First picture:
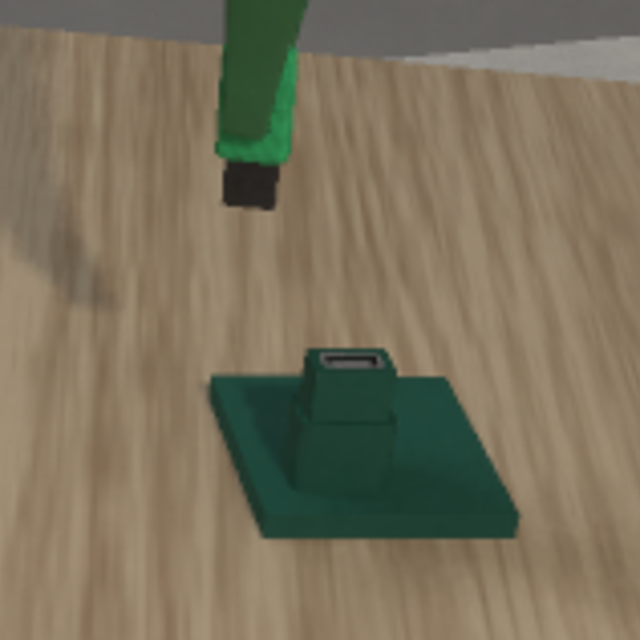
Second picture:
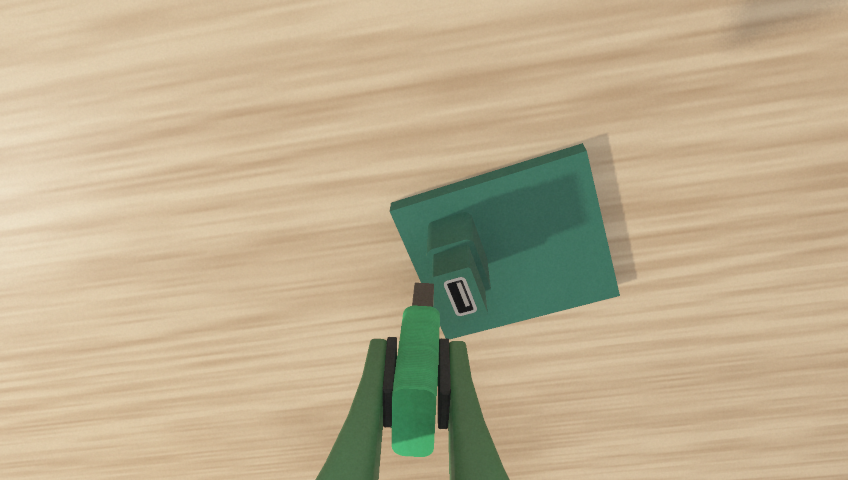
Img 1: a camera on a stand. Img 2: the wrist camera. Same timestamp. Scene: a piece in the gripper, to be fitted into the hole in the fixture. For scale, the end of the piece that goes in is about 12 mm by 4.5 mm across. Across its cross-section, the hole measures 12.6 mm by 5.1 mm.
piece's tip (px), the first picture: (249, 204)
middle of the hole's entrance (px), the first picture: (351, 360)
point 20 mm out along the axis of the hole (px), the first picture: (363, 284)
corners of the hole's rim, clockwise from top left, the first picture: (323, 355), (374, 355), (379, 366), (328, 365)
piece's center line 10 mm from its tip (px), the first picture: (252, 163)
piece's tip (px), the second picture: (423, 304)
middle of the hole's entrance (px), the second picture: (460, 296)
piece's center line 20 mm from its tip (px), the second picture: (418, 361)
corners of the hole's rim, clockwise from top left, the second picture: (446, 283), (462, 279), (474, 309), (459, 313)
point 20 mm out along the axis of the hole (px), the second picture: (462, 339)
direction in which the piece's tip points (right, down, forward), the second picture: [0.05, -0.48, 0.88]
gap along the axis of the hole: 40 mm
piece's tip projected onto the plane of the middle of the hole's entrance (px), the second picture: (426, 219)
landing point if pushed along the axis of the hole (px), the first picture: (228, 361)

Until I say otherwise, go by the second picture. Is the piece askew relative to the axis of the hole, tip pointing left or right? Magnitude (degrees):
1 degree right

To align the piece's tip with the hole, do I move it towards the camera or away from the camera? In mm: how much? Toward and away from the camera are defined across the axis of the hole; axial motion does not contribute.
28 mm away

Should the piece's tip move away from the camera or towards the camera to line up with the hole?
away

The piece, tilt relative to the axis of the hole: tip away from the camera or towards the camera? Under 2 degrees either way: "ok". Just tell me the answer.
away

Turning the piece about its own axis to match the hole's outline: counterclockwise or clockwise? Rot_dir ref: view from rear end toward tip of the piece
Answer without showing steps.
counterclockwise

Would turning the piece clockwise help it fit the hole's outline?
No.

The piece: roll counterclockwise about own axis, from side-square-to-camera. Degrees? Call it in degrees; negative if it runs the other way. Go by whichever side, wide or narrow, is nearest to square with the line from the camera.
2

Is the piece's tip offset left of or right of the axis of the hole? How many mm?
10 mm left

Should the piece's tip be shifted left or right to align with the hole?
right

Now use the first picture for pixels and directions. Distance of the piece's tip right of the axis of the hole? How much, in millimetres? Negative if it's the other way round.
-29

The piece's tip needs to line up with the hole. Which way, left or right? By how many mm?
29 mm right
